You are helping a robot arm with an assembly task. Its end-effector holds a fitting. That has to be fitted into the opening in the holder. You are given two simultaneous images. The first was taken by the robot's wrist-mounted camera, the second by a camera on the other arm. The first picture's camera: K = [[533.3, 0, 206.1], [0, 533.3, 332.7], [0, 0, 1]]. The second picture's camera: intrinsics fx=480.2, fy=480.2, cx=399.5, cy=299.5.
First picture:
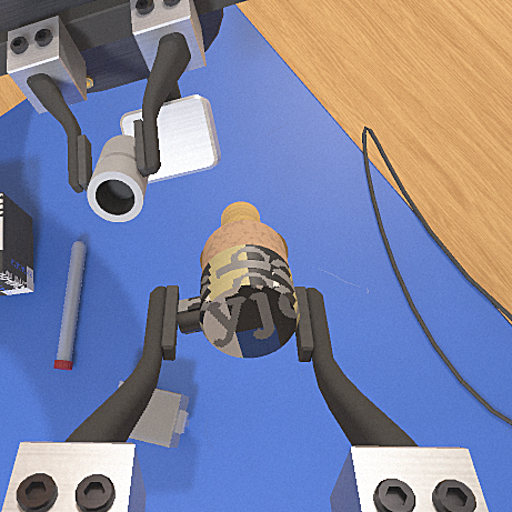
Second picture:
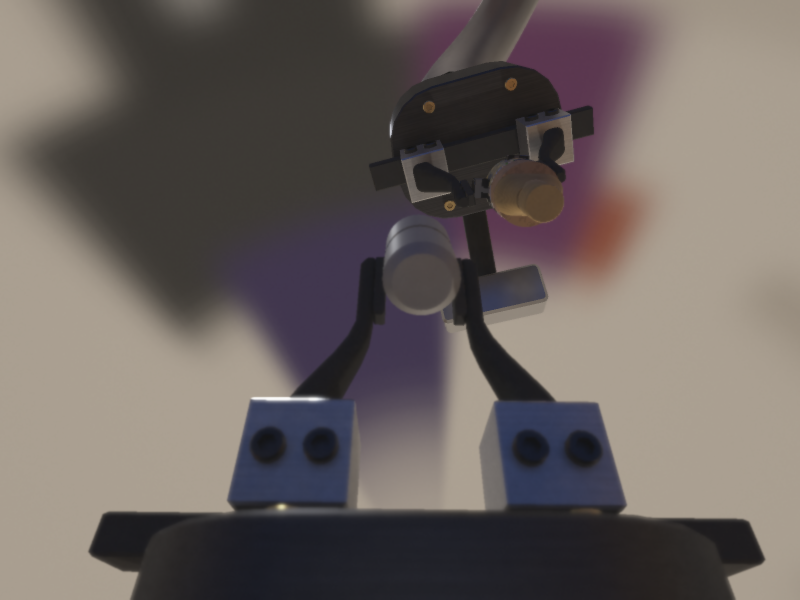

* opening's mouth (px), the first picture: (115, 197)
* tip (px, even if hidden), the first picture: (240, 218)
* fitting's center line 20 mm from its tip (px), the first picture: (243, 259)
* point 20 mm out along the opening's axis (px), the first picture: (103, 238)
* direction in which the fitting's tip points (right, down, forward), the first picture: [0.01, -0.63, 0.78]
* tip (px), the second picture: (544, 203)
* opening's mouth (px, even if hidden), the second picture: (417, 246)
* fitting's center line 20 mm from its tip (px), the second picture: (527, 194)
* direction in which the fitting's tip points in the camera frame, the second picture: [-0.03, 0.32, -0.95]
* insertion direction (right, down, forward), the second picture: [0.00, 0.38, -0.93]
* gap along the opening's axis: 11 mm
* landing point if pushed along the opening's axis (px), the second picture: (557, 212)
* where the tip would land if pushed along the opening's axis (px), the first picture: (239, 197)
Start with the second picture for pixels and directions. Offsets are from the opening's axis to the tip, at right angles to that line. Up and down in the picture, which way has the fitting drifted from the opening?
Up
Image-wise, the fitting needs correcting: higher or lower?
Lower
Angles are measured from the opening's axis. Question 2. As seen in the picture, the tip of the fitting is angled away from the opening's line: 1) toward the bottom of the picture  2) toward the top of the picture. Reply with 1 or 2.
2
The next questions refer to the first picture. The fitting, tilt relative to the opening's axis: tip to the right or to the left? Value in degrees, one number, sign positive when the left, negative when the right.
0
